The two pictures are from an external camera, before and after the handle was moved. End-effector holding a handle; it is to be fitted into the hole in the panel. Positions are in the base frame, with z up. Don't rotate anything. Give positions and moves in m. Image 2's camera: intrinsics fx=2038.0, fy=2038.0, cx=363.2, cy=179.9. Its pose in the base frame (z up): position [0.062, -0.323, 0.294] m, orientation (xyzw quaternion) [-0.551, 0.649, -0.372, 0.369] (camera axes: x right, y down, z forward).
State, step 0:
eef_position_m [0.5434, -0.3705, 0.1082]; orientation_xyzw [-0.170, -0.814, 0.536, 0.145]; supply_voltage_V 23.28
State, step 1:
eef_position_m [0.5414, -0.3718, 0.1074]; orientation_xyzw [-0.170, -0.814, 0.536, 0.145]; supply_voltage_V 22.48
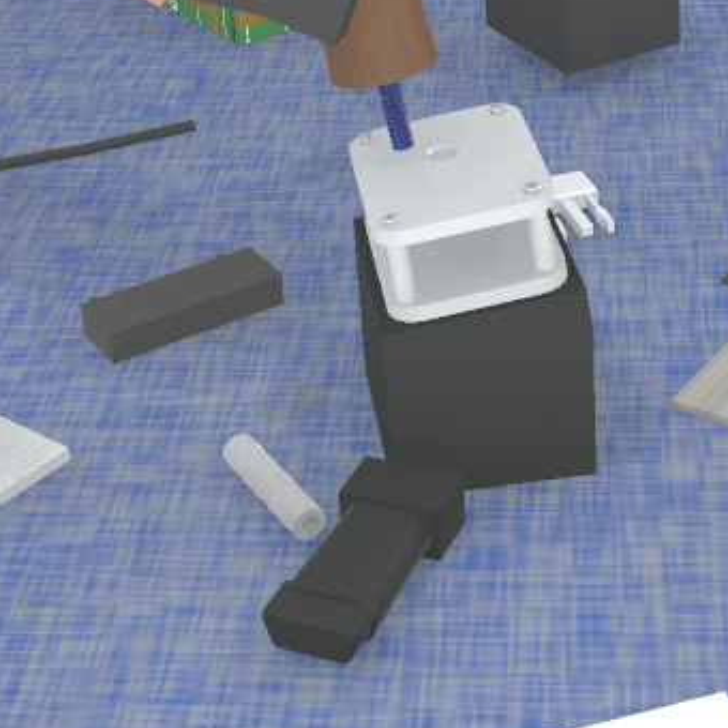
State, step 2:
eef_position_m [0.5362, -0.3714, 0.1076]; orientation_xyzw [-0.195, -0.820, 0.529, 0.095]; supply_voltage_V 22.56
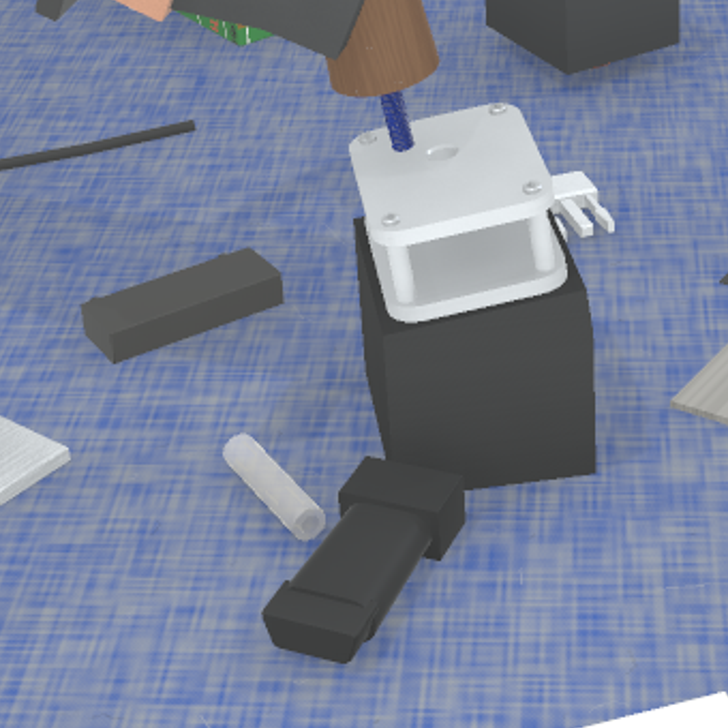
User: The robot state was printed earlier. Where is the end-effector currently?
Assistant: [0.5362, -0.3714, 0.1076]
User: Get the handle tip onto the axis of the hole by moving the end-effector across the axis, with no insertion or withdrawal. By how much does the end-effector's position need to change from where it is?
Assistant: [-0.0040, -0.0092, 0.0011]
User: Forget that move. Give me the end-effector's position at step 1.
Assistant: [0.5414, -0.3718, 0.1074]
